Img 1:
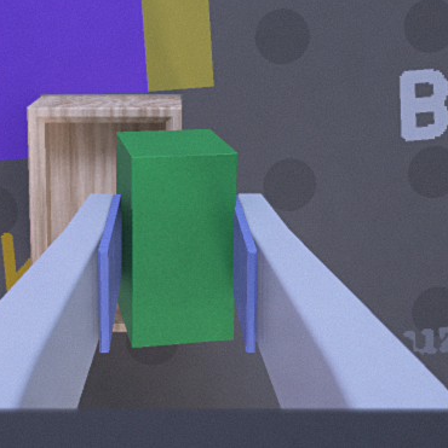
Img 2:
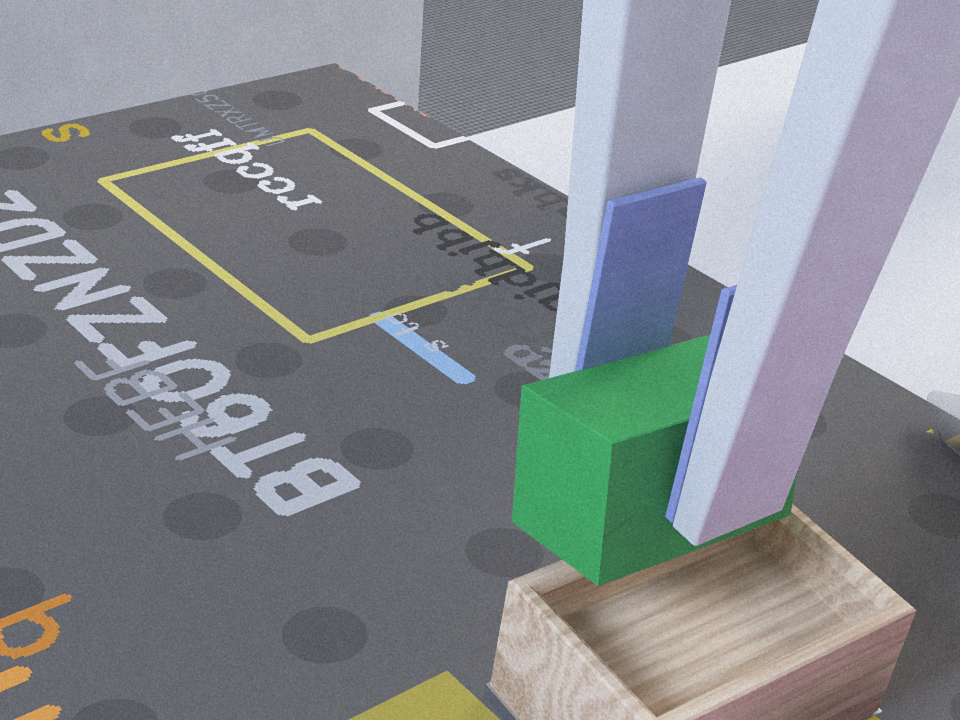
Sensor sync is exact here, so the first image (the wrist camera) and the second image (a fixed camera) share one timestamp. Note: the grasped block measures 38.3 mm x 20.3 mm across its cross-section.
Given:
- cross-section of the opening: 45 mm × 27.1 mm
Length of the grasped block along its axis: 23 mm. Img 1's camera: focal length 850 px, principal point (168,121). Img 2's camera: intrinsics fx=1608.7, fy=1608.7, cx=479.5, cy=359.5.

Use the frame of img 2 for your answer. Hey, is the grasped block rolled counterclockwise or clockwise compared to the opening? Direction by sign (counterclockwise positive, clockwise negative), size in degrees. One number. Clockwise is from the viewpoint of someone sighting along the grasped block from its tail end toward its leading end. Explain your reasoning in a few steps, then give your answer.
Across its leading end, its midline runs from (553,554) to (744,488)
Matched to the opening, that would run from (553,554) to (744,488)
So it's rolled about 0°
Final answer: 0

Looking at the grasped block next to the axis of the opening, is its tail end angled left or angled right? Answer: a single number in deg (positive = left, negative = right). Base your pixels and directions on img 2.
6

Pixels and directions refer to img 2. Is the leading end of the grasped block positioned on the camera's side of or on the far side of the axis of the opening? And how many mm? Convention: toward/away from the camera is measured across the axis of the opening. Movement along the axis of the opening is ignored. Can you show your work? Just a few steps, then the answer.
Img 2: leading end at (652,519), opening at (715,594)
Img 1: leading end at (162,215), opening at (105,221)
Let g be the gap along the axis, d the offset away from img 2's camera, and s the offset to the right in img 2
s ≈ -11.8 mm
In img 2 it looks 8.0 mm out along the axis: 0.75 g + 0.66 d + 0.02 s = 8.0
In img 1 it looks 11.7 mm across the axis (right is positive): 0.82 d - 0.57 s = 11.7
Solving: g = 5.6 mm, d = 6.1 mm
Final answer: 6.1 mm to the far side

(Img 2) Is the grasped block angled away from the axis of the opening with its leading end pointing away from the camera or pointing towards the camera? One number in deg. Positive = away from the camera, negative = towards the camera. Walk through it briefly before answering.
If it were straight, the grasped block would be seen about 50° from end-on
It's seen about 60° from end-on
Its tail end leans 60 - 50 = 10° away from the camera, so its leading end points towards the camera
Final answer: -10
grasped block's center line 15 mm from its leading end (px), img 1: (176,238)
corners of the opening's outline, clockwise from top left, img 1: (43,123), (165,123), (165,317), (47,317)
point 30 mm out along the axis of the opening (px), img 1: (94,263)
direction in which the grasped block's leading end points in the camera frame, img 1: [-0.19, -0.19, 0.96]
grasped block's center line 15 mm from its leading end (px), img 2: (662,432)
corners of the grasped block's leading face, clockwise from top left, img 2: (511,522), (700,461), (790,516), (597,587)
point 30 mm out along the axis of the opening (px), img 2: (759,437)
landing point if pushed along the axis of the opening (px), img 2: (646,547)
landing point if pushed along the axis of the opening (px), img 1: (162,209)
